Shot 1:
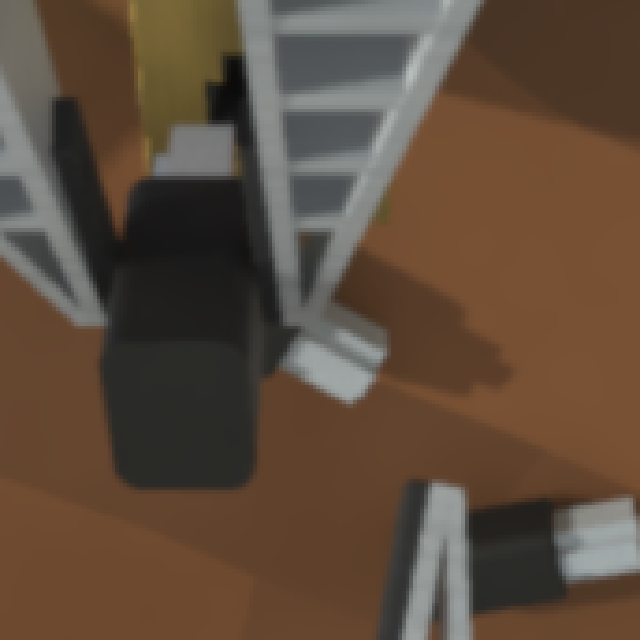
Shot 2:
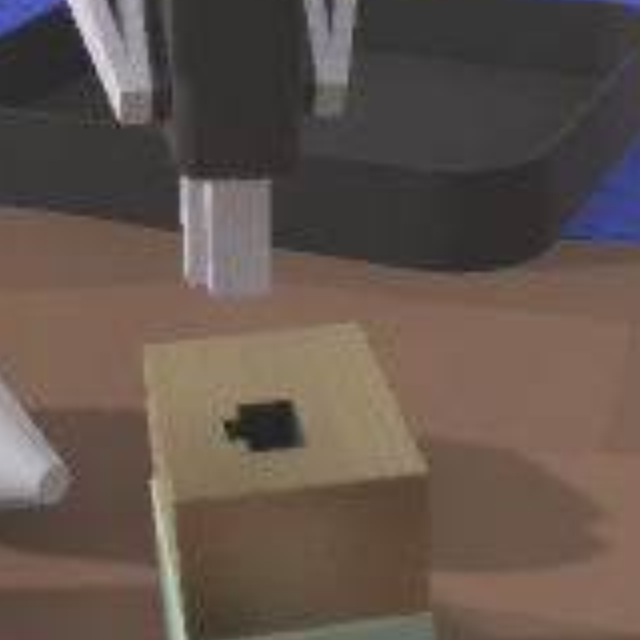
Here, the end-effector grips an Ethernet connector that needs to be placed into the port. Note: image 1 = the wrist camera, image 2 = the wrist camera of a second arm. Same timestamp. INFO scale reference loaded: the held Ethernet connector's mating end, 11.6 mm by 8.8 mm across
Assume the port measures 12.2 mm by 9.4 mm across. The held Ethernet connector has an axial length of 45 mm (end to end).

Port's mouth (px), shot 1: (254, 105)
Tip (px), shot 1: (207, 175)
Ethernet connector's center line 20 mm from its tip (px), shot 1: (196, 274)
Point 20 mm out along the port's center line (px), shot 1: (237, 189)
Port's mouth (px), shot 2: (271, 425)
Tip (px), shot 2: (233, 275)
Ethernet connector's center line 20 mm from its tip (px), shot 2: (231, 111)
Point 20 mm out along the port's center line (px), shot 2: (263, 276)
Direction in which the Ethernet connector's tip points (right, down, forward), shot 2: [-0.04, 0.85, 0.53]
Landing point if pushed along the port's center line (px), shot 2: (243, 422)
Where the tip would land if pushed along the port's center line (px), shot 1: (225, 92)

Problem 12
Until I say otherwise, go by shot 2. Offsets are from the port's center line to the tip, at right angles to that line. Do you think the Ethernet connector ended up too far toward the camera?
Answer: No

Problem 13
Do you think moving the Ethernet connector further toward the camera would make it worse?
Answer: No

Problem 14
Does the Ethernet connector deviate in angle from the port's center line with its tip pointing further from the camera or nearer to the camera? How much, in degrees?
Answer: Further, 1°

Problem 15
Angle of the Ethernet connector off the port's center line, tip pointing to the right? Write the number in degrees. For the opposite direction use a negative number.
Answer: -3

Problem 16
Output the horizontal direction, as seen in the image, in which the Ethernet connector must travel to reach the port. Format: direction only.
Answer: right

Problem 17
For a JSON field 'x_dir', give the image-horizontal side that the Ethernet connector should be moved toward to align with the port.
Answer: right
